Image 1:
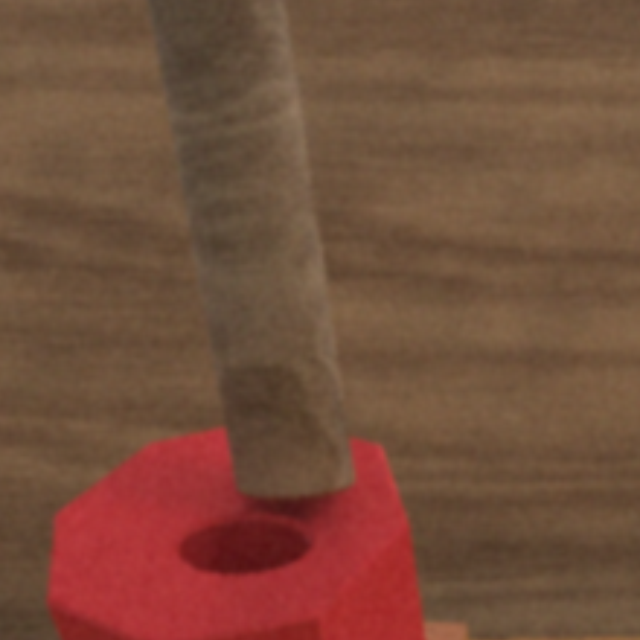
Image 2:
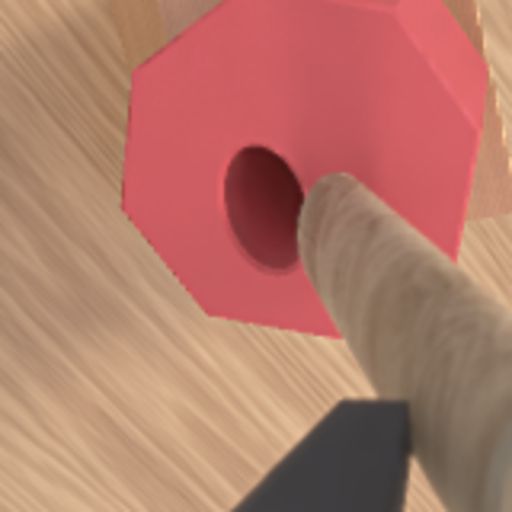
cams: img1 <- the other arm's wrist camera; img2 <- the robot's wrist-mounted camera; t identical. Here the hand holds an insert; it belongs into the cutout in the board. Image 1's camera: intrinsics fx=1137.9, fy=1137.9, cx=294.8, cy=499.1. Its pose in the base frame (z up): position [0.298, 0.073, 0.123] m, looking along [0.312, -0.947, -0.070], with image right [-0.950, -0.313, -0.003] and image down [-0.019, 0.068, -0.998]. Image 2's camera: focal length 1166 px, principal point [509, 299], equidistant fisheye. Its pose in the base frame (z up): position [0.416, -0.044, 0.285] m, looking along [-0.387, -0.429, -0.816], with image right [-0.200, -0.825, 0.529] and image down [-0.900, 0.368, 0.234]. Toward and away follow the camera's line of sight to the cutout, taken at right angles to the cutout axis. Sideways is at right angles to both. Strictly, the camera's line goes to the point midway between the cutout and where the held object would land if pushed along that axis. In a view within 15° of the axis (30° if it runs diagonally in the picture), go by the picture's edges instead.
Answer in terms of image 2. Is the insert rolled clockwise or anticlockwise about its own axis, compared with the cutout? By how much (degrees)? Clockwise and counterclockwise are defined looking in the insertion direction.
Clockwise, 12°
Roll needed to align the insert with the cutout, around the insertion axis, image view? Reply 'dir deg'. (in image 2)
ccw 12
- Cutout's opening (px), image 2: [265, 210]
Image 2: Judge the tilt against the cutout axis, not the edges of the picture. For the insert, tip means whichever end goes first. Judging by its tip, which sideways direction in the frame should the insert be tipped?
Right
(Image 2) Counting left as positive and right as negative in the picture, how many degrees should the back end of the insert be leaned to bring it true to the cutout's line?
11°
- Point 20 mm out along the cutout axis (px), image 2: [240, 252]
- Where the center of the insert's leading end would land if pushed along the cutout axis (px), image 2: [340, 231]
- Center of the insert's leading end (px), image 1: [295, 489]
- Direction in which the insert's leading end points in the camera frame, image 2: [-0.29, -0.24, 0.93]
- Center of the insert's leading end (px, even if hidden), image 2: [338, 236]
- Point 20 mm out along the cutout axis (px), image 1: [215, 439]
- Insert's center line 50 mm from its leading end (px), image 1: [244, 181]
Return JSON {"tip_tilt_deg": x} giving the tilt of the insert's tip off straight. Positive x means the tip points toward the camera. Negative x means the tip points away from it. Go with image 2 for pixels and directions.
{"tip_tilt_deg": -16}
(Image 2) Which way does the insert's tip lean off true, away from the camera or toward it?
Away
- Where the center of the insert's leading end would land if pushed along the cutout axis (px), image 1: [298, 500]
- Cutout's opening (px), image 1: [241, 542]
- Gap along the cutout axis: 2.3 mm
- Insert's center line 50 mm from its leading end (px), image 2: [399, 312]
